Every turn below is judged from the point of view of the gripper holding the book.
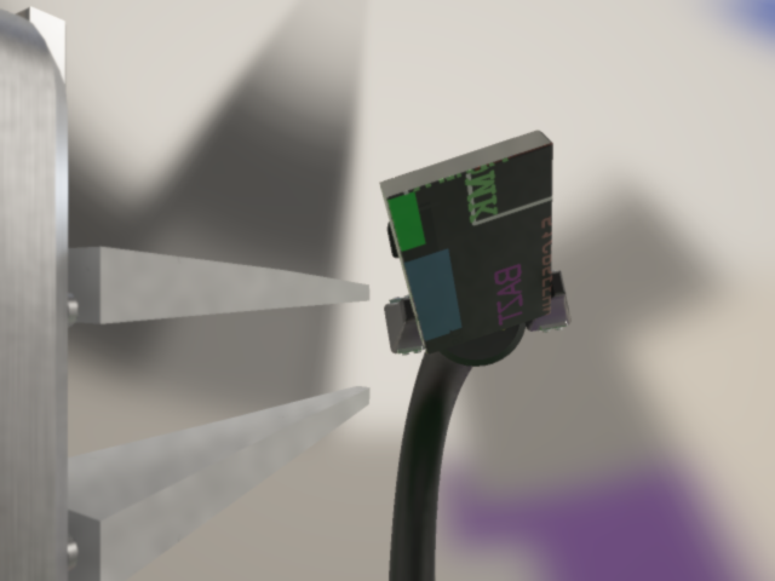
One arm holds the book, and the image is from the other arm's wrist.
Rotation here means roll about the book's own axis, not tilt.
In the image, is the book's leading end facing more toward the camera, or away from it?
Toward
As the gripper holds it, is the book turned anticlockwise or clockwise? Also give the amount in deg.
Clockwise, 11°
